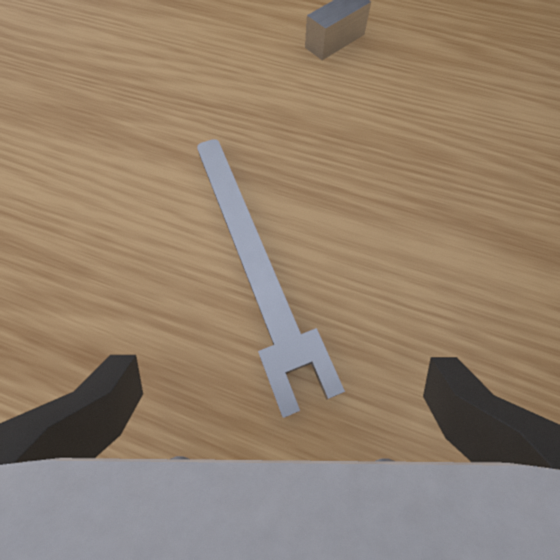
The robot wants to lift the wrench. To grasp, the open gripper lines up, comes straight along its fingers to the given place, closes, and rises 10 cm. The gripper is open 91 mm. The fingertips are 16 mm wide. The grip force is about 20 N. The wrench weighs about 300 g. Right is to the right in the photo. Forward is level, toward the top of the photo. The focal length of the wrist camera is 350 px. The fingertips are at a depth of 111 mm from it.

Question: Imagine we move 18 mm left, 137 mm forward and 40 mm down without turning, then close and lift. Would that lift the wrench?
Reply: No
